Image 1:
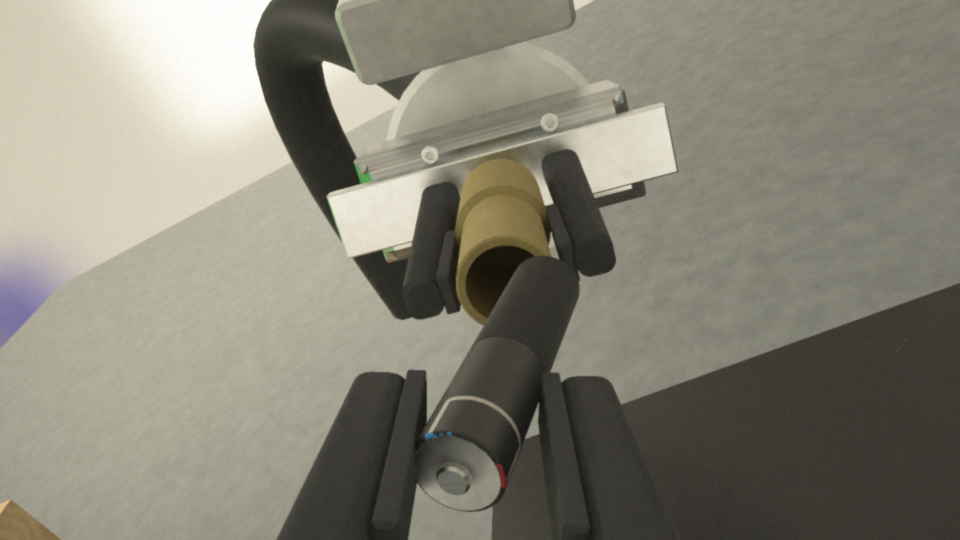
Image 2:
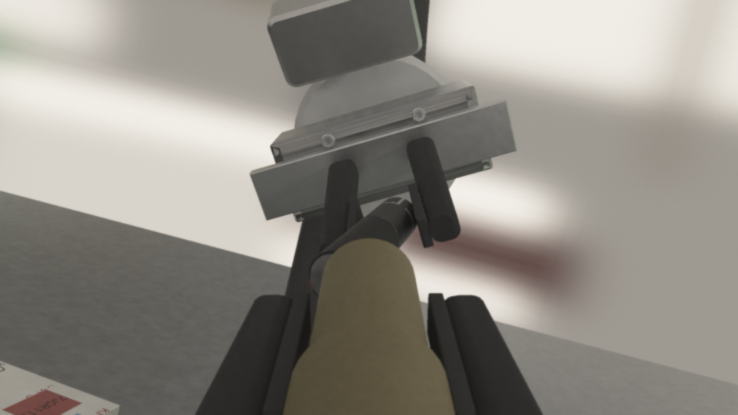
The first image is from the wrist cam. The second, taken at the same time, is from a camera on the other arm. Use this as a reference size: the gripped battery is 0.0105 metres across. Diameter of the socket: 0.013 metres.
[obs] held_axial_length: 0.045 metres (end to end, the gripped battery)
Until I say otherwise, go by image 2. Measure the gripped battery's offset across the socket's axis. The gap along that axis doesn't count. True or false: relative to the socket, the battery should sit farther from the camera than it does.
False
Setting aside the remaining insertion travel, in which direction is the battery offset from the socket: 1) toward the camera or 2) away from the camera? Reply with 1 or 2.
2
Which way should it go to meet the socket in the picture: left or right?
Right
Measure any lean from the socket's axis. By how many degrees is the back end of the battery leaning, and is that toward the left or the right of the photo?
18°, toward the right.
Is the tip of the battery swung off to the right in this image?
No.
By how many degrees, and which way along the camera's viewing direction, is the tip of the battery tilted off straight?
2° toward the camera
